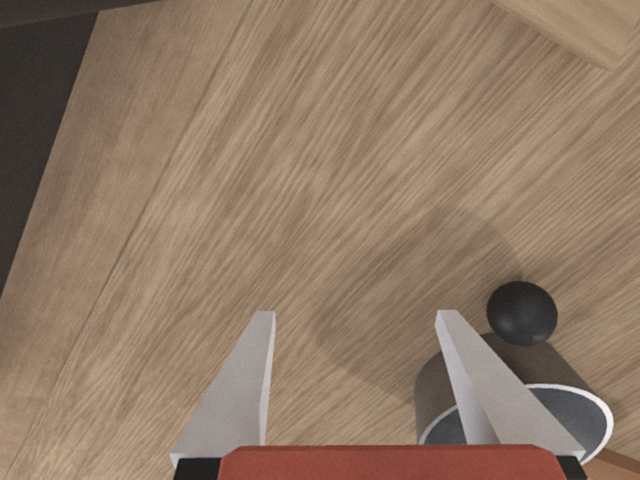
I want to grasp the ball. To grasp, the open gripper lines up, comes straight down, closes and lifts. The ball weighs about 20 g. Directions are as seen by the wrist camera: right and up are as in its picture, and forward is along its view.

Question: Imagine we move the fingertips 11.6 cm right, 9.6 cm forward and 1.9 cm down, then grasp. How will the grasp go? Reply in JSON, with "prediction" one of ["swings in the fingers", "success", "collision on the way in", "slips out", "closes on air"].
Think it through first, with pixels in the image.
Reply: Open fingertips: (481, 318) and (580, 318)
Their height above the table: 2.4 cm
Way in: clear.
The fingers overlap it by 1.6 cm from their tips.
Width at the pads: 3.7 cm
Once gripped, the pads press on it about 10° from head-on.
Weight: about 20 g
Center of mass: (520, 313), 0.1 cm horizontally from the middle of where it's gripped
The pads can hold that.
Answer: {"prediction": "success"}
